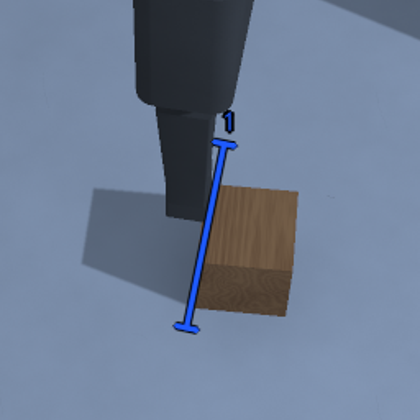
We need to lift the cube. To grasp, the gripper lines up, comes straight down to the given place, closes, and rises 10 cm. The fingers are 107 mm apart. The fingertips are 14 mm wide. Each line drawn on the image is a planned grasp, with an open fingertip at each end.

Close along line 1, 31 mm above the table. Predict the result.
It's held firmly, and lifts cleanly.
